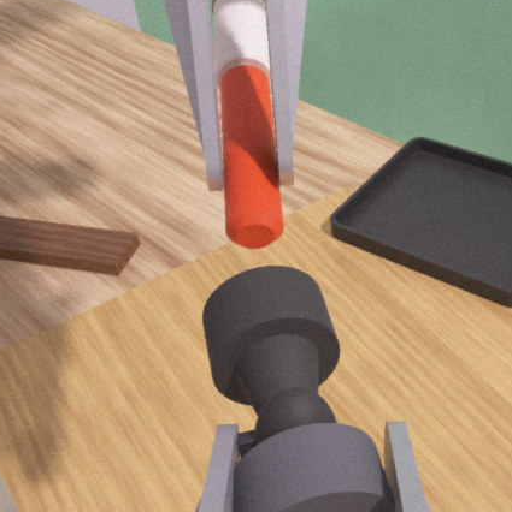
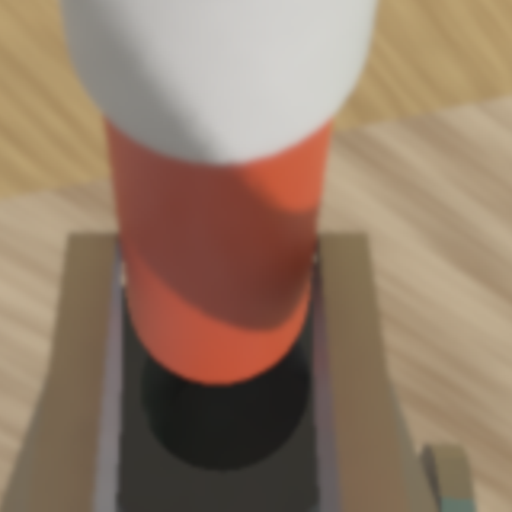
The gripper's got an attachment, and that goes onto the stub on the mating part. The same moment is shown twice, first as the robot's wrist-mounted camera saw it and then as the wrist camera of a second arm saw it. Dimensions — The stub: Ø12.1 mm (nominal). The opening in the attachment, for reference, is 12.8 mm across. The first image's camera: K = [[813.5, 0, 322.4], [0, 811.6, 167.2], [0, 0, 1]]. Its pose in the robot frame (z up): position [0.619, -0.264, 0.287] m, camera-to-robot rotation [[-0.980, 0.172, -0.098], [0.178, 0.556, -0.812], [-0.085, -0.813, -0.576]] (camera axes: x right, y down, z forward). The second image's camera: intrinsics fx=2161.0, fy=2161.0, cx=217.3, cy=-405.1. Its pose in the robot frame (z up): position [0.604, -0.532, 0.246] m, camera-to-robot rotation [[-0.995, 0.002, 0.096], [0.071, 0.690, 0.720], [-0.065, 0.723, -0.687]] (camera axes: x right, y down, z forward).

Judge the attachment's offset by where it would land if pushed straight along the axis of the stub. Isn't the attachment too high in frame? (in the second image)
No
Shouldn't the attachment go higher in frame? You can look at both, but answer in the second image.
Yes
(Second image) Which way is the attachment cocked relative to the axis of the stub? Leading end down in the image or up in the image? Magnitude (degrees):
Up, 8.5 degrees
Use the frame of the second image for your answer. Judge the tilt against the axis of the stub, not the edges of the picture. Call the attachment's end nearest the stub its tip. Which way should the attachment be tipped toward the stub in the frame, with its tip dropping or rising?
dropping
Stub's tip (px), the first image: (255, 236)
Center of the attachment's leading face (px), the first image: (263, 309)
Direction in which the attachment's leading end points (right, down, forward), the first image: [-0.24, -0.59, 0.77]
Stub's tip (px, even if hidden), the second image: (217, 296)
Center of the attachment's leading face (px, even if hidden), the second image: (224, 383)
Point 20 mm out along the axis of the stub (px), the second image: (217, 366)
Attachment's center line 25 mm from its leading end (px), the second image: (264, 497)
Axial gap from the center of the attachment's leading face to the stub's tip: 0.019 m
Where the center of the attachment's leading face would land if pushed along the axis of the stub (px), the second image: (225, 319)
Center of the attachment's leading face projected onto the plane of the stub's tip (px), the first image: (257, 231)
